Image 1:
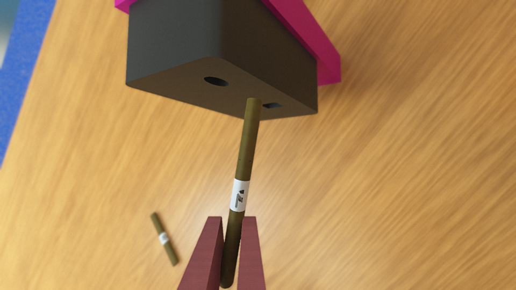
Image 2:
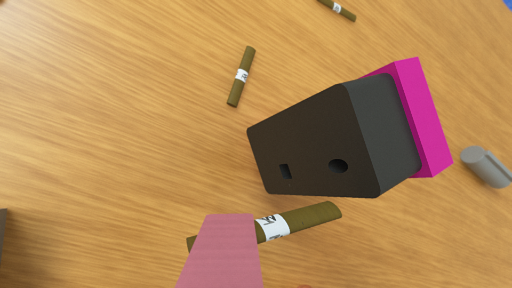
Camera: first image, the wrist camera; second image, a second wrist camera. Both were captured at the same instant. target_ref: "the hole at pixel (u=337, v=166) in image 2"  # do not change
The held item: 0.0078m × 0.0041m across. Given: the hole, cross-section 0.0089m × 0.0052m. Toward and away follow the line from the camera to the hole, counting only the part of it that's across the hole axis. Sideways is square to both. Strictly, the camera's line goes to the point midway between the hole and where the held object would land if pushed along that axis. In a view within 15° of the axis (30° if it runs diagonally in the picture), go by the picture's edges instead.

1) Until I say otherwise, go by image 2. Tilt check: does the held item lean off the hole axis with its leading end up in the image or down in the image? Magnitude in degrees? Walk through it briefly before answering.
Leading end at [333, 209]
30 mm back along its center line: [252, 232]
If it were straight, that would be at [258, 253]
The difference has a component of 21.2 px up in the image
At about 3.88 px/mm, that's 21.2 / 3.88 = 5.5 mm
Its rear end leans asin(5.5 / 30) = 11° that way, so its leading end points down in the image
Answer: 11° down

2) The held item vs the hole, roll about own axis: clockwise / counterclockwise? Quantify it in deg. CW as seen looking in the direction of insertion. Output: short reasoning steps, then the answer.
Across its leading end, its midline runs from [325, 202] to [341, 216]
Matched to the hole, that would run from [325, 208] to [342, 210]
So it's rolled about 33° clockwise
Answer: 33° clockwise

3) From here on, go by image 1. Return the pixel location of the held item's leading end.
[255, 100]

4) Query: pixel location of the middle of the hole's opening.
[216, 81]

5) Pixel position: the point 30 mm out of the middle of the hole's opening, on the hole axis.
[215, 188]

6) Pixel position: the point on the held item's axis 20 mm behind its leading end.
[242, 177]

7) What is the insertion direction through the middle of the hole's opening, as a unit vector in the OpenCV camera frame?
[0.00, -1.00, 0.09]

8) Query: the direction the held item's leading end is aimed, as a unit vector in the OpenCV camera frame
[0.16, -0.99, -0.02]

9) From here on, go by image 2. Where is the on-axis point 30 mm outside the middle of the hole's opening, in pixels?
[266, 199]

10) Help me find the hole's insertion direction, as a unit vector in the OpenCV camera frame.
[0.83, -0.28, 0.48]

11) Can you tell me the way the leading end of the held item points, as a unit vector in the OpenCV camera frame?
[0.88, -0.09, 0.46]

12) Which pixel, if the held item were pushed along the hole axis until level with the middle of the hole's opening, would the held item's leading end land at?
[347, 200]

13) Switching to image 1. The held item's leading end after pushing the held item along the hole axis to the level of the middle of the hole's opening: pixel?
[255, 73]

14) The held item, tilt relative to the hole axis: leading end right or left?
Right

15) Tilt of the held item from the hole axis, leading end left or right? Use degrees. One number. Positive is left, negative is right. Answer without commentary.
-9
